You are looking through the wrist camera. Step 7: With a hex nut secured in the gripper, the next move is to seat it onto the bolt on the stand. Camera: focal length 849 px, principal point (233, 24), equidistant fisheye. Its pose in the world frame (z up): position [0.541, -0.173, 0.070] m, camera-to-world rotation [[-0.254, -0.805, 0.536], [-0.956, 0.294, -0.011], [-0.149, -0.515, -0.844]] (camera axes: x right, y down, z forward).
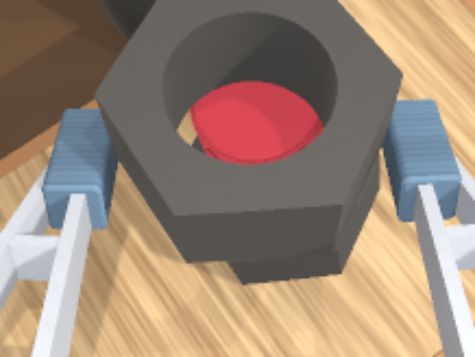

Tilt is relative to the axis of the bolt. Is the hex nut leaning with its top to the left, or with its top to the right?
Top to the right
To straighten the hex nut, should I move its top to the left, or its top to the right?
Top to the left
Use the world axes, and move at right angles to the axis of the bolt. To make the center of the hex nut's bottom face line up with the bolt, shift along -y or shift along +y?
-y
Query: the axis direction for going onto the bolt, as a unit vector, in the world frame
[0.00, 0.00, -1.00]
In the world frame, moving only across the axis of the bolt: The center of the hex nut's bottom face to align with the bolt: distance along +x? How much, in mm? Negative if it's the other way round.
9.5
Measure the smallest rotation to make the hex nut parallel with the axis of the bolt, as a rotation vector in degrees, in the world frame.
[-7, -1, 0]
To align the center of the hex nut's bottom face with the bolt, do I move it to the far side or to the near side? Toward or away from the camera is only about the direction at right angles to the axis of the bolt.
far side
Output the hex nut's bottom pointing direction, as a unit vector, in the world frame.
[-0.02, 0.13, -0.99]
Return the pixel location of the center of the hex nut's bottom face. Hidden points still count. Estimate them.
(251, 147)
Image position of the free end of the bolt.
(255, 97)
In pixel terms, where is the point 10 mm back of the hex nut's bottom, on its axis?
(250, 112)
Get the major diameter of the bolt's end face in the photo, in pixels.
124 px
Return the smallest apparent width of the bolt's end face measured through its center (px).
110 px
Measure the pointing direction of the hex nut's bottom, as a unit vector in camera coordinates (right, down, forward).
[0.03, 0.56, 0.83]
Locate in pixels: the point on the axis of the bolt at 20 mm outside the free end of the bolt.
(234, 27)
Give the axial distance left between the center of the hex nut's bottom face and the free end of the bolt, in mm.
4.7 mm
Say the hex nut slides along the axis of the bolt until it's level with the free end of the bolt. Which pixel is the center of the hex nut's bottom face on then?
(255, 160)
